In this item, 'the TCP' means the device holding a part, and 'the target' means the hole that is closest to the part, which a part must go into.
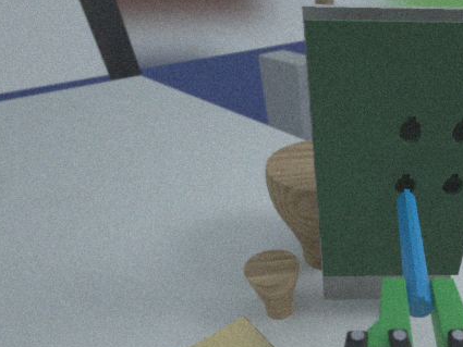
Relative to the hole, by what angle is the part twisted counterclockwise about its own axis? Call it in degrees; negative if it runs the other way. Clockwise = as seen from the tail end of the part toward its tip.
1

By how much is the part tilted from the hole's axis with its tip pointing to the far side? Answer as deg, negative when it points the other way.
1

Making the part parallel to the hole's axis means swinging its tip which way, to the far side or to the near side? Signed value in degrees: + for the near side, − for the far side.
1

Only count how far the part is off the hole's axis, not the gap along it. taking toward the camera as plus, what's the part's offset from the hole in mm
-4 mm

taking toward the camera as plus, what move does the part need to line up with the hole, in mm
+4 mm

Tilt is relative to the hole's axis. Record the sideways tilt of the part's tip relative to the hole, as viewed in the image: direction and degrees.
Right, 3°

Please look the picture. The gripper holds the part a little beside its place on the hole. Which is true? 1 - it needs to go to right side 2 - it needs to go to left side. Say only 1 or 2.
1

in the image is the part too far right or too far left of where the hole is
too far left

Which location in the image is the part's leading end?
(405, 200)

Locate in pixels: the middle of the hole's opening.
(405, 186)

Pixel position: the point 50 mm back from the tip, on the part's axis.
(412, 252)

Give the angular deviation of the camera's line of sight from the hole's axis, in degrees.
29°

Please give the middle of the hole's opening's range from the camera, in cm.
22.9 cm

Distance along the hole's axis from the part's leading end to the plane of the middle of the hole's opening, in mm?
8 mm

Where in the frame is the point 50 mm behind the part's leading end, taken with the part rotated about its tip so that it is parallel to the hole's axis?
(418, 252)

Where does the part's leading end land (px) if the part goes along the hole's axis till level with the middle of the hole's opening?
(404, 193)
